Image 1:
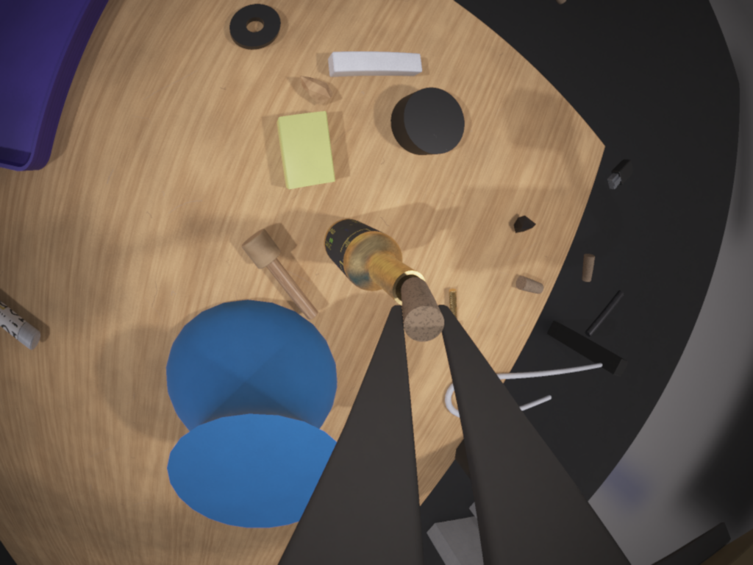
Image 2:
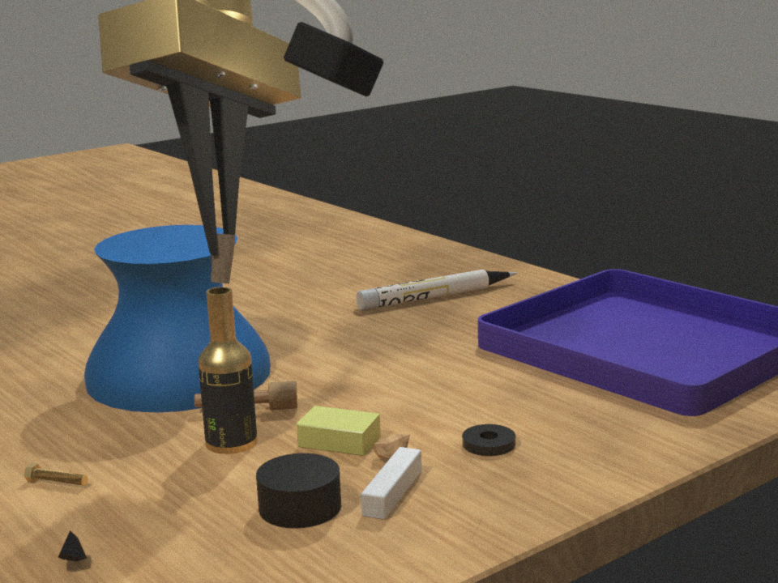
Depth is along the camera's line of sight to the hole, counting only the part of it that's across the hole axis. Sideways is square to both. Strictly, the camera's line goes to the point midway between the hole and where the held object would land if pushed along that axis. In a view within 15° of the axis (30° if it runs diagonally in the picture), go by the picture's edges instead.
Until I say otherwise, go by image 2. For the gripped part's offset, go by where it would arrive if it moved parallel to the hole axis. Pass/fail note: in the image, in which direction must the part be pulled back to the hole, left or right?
Left
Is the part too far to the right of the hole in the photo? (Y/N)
Y
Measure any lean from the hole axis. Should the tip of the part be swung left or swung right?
It should be swung right.
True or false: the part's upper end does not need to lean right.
true
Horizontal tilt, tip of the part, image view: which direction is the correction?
Right
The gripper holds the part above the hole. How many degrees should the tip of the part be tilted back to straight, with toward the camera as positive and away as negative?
-17°
